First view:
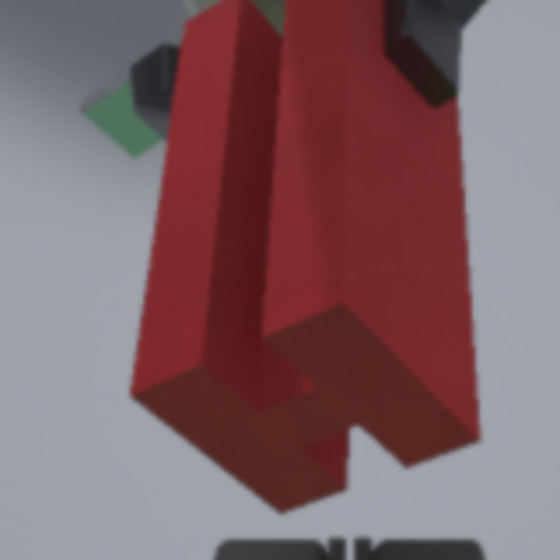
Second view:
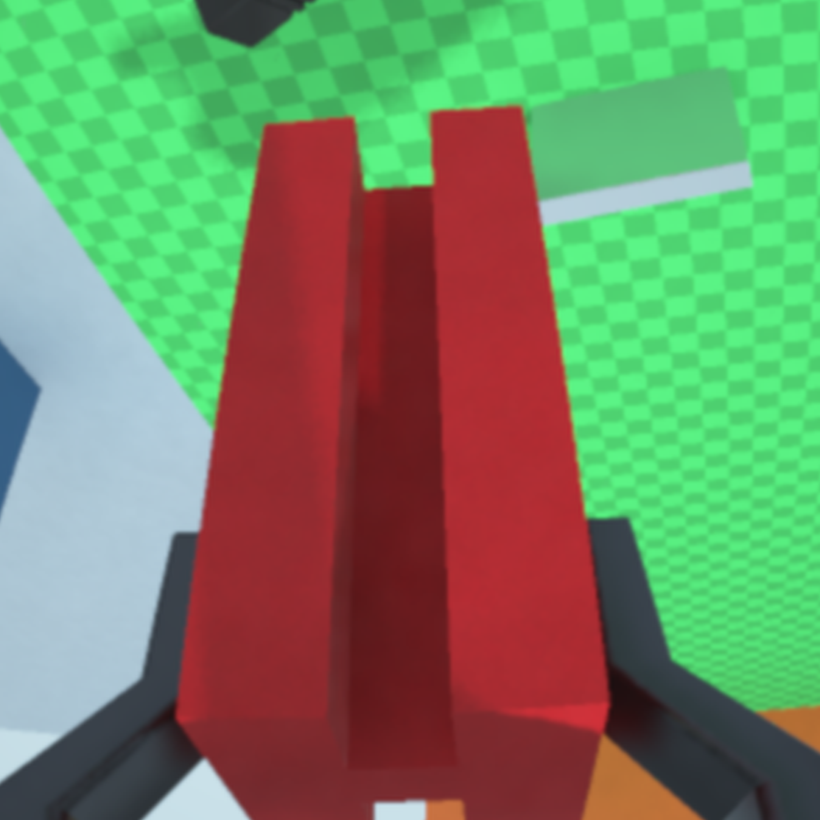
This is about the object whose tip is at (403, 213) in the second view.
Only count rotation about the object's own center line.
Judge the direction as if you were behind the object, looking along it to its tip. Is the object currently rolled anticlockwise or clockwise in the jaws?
anticlockwise

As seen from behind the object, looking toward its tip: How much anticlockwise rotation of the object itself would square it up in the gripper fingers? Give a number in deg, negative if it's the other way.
-4
